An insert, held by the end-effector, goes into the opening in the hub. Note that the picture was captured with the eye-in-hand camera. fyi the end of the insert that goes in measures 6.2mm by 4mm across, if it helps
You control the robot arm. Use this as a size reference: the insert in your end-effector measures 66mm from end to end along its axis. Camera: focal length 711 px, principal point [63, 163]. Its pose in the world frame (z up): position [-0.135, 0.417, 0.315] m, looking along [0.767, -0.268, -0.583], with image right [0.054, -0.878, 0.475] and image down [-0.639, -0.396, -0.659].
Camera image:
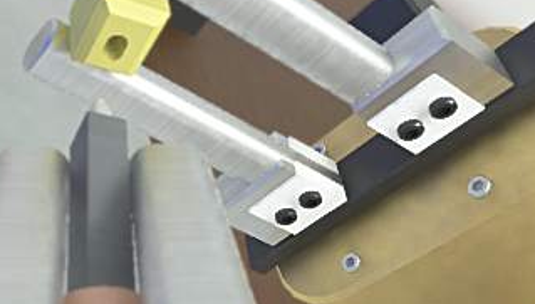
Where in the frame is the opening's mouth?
[114, 48]
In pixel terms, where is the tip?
[97, 105]
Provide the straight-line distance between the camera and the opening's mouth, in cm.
13.8 cm
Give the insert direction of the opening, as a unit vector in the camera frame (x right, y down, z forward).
[-0.01, -0.75, 0.67]
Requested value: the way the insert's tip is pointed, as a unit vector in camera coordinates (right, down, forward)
[0.02, -0.74, 0.67]
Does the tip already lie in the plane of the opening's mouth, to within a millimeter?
no
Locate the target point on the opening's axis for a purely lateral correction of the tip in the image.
[118, 87]
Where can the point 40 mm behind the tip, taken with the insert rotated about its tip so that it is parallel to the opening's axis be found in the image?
[108, 292]
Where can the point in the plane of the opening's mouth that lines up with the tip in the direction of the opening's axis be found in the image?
[94, 66]
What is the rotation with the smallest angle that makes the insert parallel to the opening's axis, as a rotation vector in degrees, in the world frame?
[0, 0, 2]
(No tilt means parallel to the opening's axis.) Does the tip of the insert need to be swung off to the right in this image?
No.
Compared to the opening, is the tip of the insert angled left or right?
Right.
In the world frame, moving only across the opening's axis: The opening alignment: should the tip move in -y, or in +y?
-y
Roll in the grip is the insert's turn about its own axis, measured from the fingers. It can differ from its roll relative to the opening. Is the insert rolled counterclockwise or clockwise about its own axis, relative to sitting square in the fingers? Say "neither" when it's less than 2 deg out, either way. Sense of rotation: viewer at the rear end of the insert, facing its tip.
clockwise
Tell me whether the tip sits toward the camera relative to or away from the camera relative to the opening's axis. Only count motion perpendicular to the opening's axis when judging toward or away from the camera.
away
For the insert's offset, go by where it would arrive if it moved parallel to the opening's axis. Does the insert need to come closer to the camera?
Yes.
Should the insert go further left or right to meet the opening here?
right
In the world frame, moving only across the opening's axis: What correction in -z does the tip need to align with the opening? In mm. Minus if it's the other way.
-6
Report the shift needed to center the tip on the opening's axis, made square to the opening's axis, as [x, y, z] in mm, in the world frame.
[-0.4, -1.2, 5.6]
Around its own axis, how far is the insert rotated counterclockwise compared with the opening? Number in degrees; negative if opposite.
+3
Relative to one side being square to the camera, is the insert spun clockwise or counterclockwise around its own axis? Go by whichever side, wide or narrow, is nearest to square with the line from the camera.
clockwise
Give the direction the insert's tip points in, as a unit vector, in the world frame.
[0.99, 0.09, 0.10]
